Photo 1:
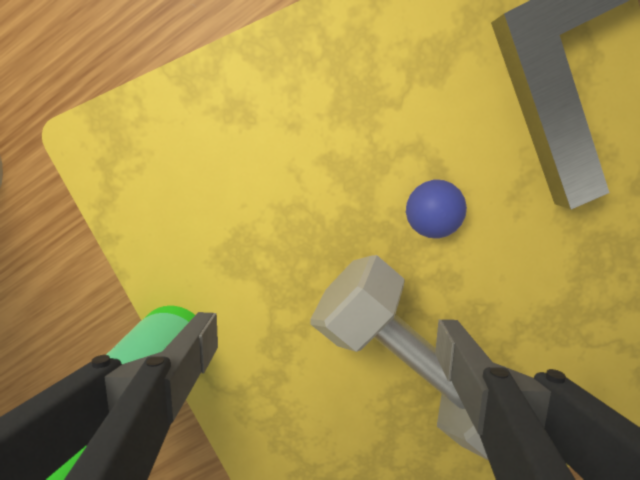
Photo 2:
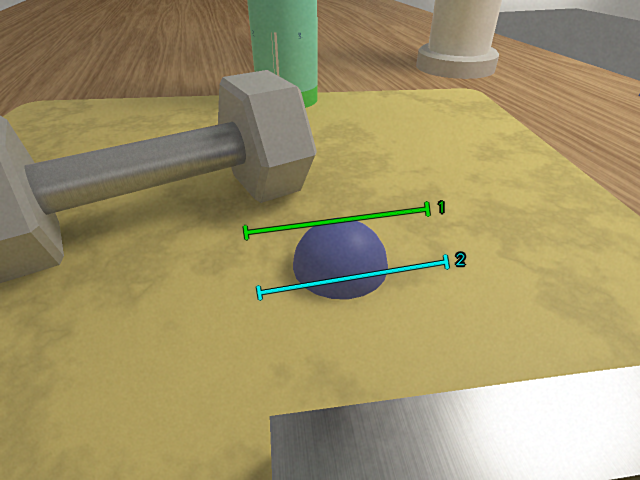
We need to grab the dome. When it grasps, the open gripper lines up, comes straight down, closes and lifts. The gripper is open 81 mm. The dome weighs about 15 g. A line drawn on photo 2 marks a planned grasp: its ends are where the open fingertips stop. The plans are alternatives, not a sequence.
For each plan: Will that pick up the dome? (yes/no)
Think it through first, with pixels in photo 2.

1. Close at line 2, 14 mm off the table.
Open fingertips: (259, 292) and (446, 261)
Way in: clear.
The fingers overlap it by 2 mm from their tips.
They only catch its edge, so the first finger pushes it aside.
Answer: no

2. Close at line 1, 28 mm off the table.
Open fingertips: (245, 232) and (427, 209)
Way in: clear.
Between the pads: nothing. They close 6 mm short of it.
Answer: no
